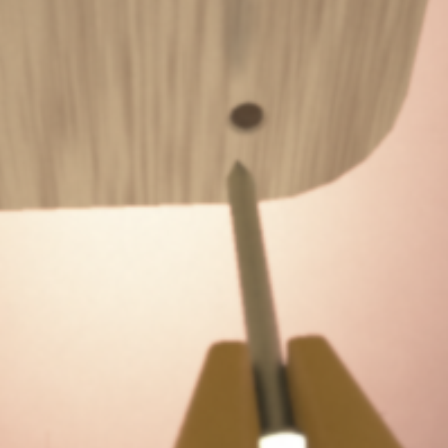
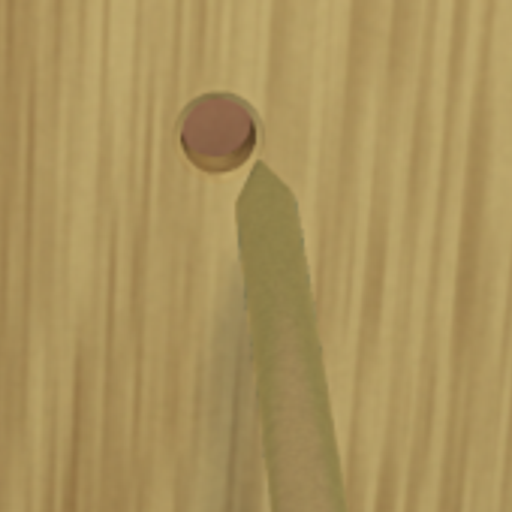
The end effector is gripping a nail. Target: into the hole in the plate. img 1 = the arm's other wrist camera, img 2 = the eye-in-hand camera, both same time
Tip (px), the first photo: (237, 161)
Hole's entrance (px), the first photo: (247, 118)
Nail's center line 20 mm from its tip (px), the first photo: (250, 248)
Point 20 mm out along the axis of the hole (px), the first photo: (263, 236)
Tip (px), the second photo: (259, 164)
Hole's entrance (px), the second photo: (218, 137)
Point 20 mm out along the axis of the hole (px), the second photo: (236, 216)
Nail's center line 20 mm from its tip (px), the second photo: (288, 362)
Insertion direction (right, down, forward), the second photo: [-0.02, -0.37, 0.93]
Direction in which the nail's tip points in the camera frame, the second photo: [-0.03, -0.61, 0.79]
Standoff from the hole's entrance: 8 mm
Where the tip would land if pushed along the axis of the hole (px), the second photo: (252, 137)
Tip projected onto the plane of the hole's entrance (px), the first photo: (232, 119)
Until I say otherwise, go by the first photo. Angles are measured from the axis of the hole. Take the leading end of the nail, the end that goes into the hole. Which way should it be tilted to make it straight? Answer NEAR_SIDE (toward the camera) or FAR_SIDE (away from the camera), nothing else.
NEAR_SIDE
